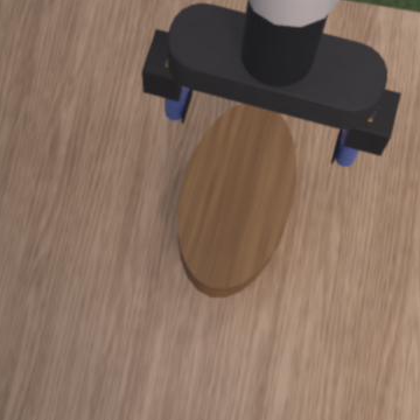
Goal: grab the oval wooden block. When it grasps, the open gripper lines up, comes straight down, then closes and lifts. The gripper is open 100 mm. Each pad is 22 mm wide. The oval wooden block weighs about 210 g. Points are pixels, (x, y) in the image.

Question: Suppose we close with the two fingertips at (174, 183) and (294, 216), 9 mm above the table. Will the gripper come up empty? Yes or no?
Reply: No
